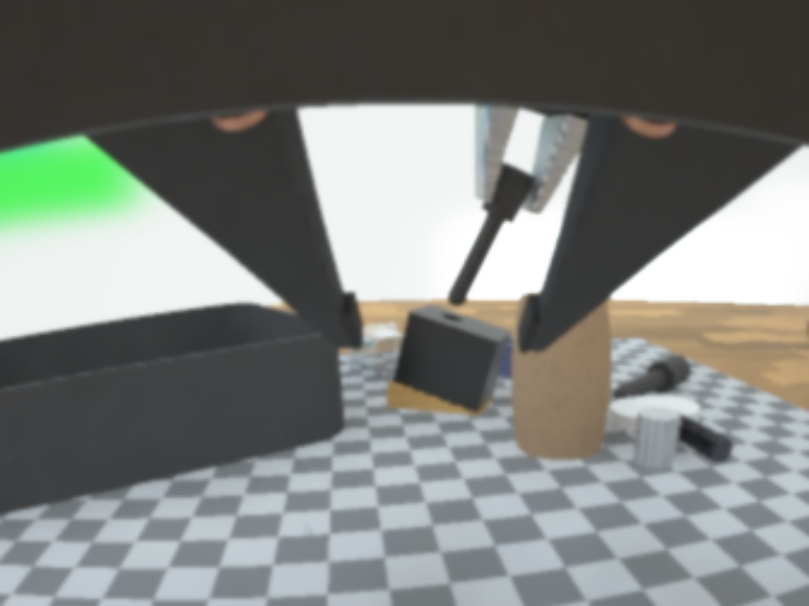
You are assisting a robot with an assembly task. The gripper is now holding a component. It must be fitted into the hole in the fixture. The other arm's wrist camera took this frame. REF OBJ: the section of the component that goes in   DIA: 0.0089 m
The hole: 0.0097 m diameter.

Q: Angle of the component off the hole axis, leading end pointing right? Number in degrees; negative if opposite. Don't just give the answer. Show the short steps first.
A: Leading end at (452, 305)
50 mm back along its center line: (503, 202)
If it were straight, that would be at (482, 193)
The difference has a component of 23.3 px right
At about 2.38 px/mm, that's 23.3 / 2.38 = 9.8 mm
Its rear end leans asin(9.8 / 50) = 11° that way, so its leading end points left
Final answer: -11
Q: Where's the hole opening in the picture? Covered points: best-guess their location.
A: (452, 317)
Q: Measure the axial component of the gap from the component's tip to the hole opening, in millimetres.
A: 5.9
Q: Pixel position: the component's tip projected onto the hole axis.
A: (455, 305)
